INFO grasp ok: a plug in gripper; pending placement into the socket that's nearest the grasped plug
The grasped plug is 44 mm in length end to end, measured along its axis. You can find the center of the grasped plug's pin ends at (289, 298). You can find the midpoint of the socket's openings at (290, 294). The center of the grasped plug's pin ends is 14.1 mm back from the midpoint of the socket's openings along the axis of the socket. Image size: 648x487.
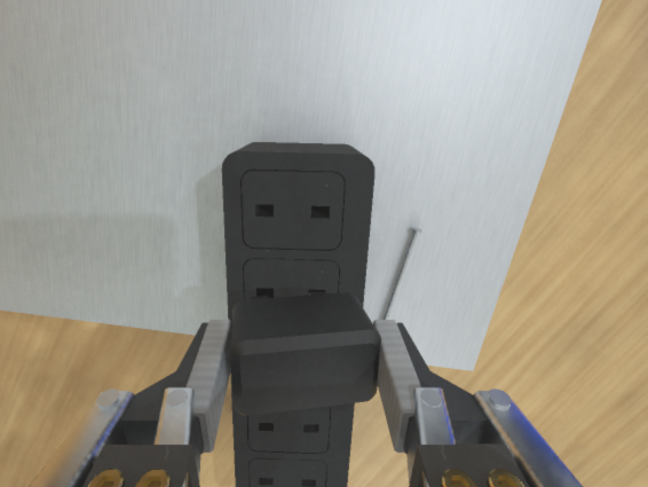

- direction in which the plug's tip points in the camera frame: [-0.14, -0.30, 0.94]
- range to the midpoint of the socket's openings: 15.3 cm
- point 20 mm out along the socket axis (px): (288, 320)
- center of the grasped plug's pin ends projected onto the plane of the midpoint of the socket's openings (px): (290, 281)

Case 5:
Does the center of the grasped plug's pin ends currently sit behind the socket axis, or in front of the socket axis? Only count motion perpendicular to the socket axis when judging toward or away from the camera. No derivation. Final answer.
in front

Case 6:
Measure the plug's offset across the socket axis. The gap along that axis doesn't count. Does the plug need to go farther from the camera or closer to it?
Farther from the camera, by 6 mm.

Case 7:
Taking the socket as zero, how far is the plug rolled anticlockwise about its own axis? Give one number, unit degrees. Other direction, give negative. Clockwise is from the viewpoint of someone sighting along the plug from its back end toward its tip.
1

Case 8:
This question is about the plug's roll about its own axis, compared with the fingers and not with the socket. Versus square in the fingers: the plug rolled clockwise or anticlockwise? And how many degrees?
0°

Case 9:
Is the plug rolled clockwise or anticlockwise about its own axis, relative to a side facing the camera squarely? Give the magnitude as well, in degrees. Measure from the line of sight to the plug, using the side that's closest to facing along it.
clockwise, 12°

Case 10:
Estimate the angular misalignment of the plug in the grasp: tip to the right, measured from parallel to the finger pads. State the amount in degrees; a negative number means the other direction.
-8
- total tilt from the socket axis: 10°
